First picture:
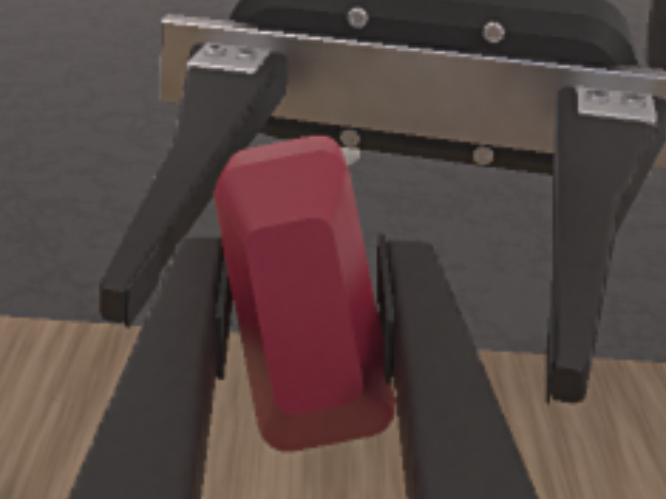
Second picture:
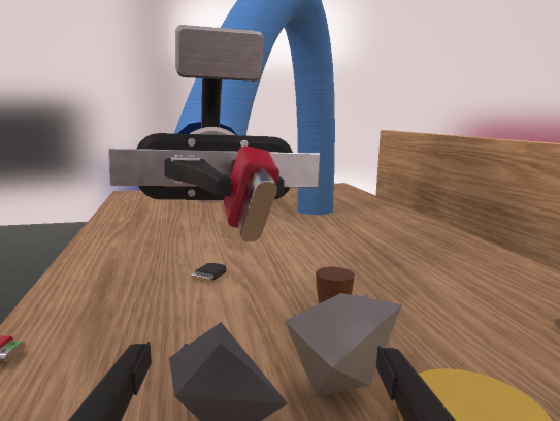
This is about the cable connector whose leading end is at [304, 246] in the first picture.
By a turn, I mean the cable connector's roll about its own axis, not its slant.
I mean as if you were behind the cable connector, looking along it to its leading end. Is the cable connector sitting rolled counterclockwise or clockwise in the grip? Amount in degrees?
12 deg counterclockwise
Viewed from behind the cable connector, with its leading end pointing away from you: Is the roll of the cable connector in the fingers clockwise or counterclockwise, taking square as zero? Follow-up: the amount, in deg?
12 deg counterclockwise
